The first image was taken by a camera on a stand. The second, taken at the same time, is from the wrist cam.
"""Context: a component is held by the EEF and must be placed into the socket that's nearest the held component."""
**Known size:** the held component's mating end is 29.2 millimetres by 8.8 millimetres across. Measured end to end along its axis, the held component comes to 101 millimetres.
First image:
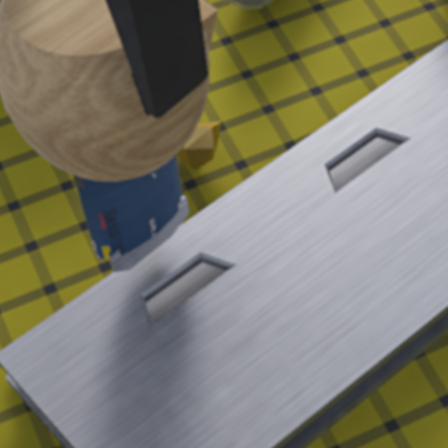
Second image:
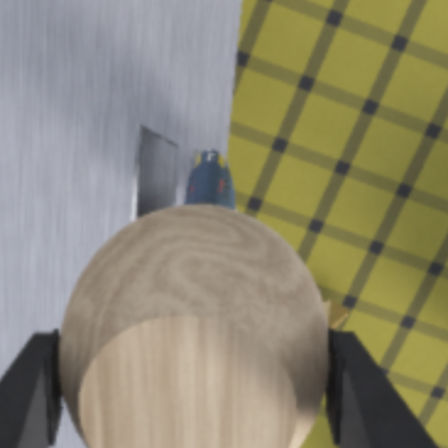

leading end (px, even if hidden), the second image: (212, 192)
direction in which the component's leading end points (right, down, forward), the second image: [0.05, -0.44, 0.90]
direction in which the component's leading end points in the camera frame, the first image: [-0.03, 0.54, 0.84]
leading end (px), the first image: (145, 248)
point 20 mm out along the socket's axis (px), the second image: (149, 214)
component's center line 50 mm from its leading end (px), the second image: (202, 280)
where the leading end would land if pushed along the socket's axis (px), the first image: (148, 257)
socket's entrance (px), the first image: (182, 284)
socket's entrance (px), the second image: (155, 185)
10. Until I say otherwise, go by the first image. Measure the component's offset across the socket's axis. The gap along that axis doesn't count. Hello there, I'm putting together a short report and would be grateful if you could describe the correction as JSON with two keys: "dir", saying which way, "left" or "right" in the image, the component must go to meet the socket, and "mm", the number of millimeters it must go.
{"dir": "right", "mm": 8}
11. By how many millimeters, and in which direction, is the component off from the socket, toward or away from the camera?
13 mm away from the camera
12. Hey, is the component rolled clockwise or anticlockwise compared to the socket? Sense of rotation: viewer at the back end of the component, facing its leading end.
anticlockwise
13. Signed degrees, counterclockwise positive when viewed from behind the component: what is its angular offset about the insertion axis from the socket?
+5
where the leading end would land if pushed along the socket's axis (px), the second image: (212, 185)
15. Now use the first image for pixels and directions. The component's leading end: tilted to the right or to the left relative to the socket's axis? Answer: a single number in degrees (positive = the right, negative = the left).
-2
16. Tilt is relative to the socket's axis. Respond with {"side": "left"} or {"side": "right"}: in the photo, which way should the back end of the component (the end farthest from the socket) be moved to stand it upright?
{"side": "left"}
